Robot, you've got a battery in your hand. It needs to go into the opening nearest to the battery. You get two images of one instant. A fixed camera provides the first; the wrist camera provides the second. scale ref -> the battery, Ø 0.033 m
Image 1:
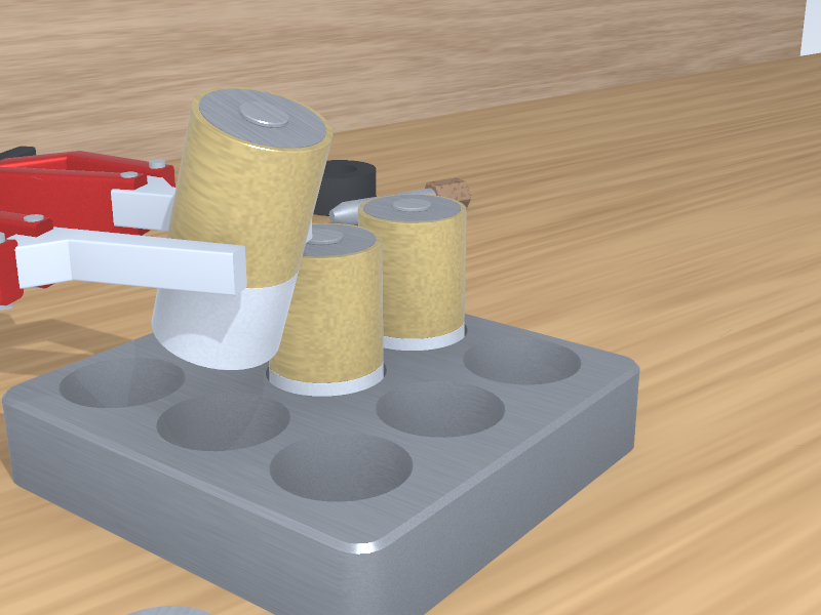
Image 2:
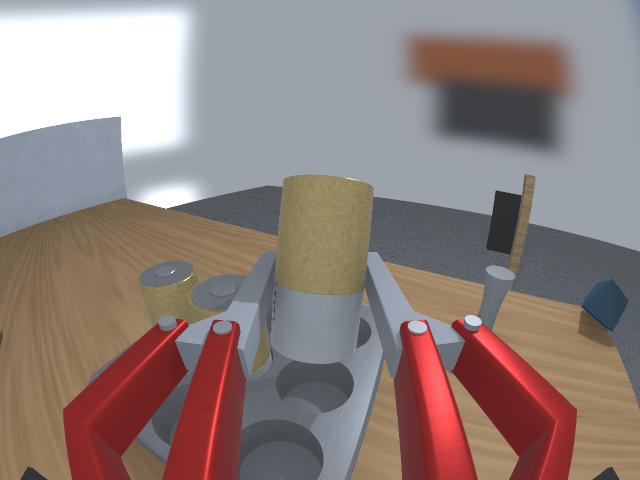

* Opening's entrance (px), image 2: (314, 382)
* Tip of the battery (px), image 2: (313, 344)
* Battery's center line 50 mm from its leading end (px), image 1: (254, 159)
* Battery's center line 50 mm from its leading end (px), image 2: (325, 214)
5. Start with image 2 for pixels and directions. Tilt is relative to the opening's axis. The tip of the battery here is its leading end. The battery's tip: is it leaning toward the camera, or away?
toward
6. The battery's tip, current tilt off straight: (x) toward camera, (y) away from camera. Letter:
x
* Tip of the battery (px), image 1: (216, 332)
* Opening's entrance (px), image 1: (223, 420)
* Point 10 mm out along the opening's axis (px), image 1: (221, 385)
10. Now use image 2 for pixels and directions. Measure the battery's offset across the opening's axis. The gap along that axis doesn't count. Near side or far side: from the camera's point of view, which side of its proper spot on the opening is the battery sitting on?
Near side
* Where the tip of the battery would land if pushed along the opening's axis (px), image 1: (221, 419)
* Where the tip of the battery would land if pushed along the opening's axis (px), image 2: (314, 383)
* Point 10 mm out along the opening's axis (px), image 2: (314, 367)
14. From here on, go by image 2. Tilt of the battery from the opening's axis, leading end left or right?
Left
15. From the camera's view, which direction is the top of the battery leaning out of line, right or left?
Right
